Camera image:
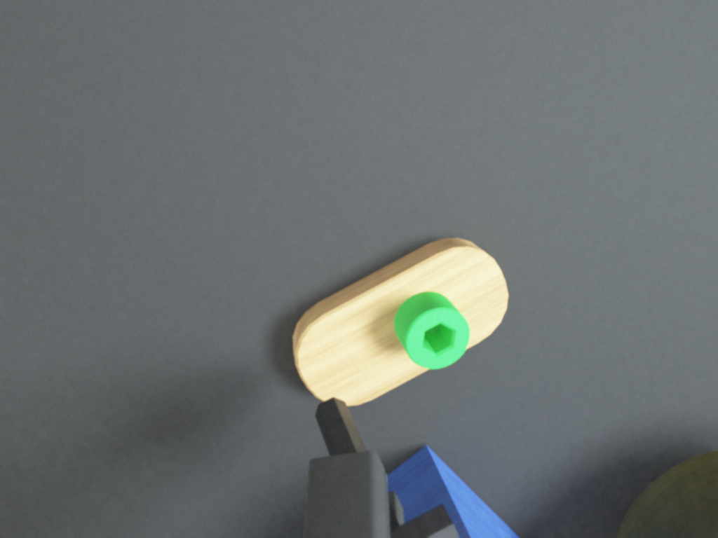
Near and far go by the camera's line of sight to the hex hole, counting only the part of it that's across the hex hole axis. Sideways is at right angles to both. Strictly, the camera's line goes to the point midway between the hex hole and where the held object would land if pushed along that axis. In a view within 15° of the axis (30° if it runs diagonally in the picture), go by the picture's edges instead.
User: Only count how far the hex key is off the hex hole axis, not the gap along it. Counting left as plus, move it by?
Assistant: -28.7 mm
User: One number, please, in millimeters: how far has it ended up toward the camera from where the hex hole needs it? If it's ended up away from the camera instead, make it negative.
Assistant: -2.7 mm
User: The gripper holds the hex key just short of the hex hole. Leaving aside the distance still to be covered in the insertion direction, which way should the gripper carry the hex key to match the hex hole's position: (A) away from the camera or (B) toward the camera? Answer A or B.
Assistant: B
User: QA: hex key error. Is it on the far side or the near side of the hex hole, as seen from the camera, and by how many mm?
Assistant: Far side, 2.7 mm
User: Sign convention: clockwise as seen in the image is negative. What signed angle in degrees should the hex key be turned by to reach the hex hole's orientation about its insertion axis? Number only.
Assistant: 6
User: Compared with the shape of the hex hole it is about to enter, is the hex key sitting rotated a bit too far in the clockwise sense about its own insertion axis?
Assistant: Yes
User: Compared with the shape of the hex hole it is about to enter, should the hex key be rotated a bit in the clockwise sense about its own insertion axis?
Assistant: No
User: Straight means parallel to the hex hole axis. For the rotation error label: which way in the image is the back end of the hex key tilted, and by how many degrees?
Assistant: Right, 3°
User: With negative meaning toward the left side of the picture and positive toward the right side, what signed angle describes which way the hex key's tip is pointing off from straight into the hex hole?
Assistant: -3°
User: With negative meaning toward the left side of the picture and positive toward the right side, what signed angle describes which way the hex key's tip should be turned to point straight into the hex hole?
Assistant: +3°
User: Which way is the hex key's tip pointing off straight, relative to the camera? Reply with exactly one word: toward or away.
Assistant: toward
